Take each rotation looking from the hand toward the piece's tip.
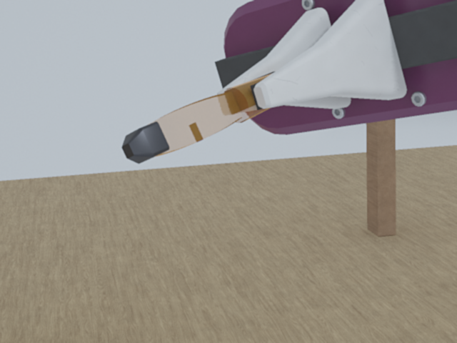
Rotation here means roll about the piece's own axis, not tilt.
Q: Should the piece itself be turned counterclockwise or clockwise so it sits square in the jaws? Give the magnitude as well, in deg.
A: counterclockwise, 11°
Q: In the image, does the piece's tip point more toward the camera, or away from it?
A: toward
